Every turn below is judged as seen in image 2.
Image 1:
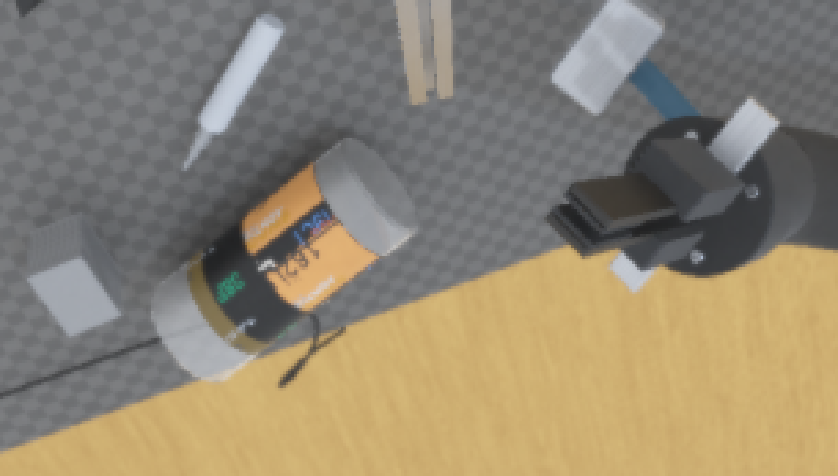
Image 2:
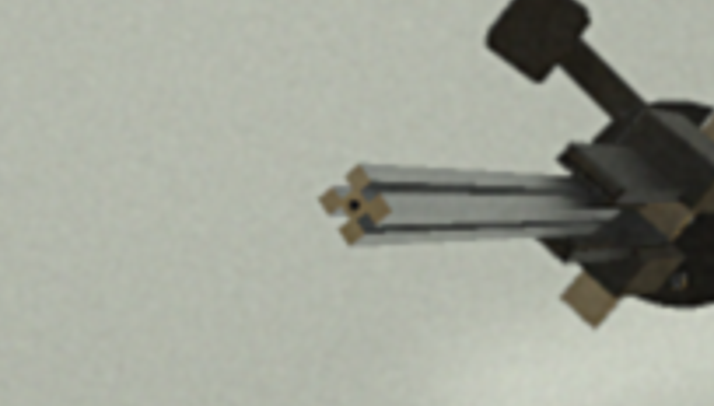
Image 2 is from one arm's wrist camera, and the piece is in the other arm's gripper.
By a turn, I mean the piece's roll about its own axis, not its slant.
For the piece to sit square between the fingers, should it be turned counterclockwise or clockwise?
counterclockwise

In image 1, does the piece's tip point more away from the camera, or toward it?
away

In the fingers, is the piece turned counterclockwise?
no
